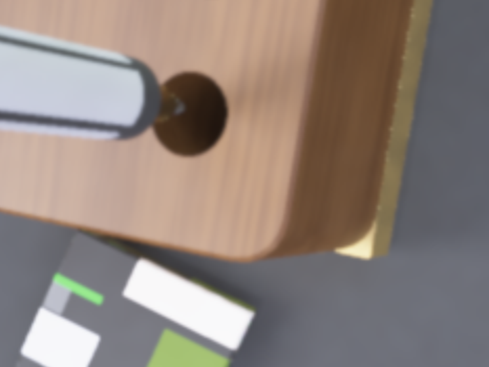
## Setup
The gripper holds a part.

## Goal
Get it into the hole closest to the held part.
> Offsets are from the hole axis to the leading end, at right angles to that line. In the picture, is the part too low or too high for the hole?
It's too high in the picture.
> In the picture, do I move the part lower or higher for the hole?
Move it lower in the picture.
